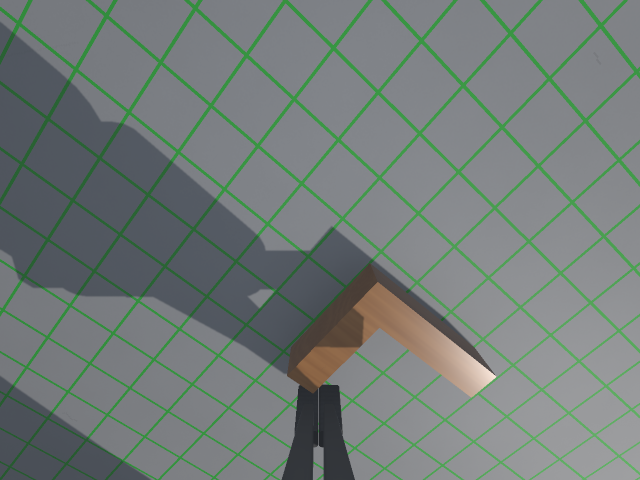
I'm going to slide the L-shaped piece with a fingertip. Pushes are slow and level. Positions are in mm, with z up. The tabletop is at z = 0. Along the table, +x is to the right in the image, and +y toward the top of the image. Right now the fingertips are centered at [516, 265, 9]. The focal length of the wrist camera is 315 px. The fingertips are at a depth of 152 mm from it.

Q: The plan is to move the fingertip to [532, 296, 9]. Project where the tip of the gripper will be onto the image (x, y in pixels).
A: [354, 337]

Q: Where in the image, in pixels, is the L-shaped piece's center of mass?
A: [386, 332]

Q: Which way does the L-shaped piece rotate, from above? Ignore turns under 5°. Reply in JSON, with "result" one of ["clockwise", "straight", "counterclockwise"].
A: {"result": "clockwise"}
